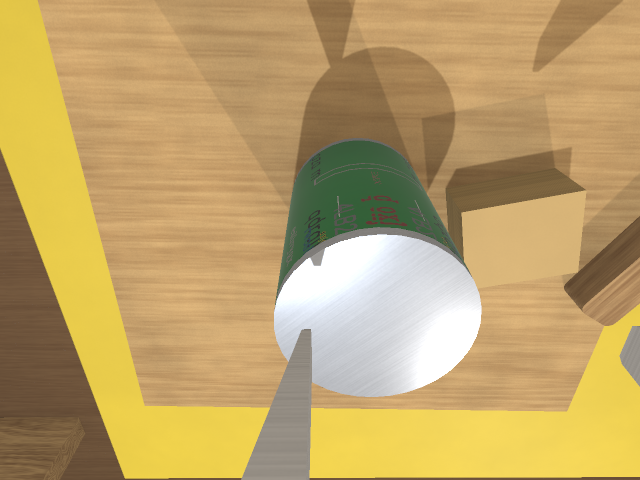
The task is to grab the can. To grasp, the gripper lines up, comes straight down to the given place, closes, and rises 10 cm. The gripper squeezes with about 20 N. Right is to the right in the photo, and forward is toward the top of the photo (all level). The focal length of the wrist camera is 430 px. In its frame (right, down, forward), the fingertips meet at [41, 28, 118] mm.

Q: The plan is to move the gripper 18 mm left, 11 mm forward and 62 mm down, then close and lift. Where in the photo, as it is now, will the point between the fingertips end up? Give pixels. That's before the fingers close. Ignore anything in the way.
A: [378, 210]

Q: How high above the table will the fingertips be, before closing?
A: 78 mm

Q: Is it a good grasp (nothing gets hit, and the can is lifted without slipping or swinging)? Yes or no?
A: No
